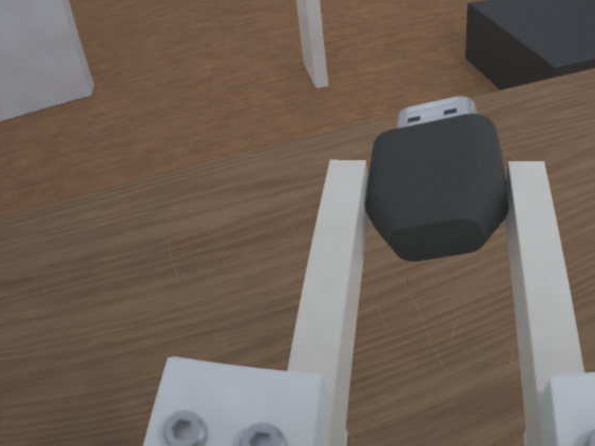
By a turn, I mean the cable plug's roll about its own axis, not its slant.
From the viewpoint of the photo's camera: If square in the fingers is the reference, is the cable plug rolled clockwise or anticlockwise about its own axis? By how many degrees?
Anticlockwise, 16°
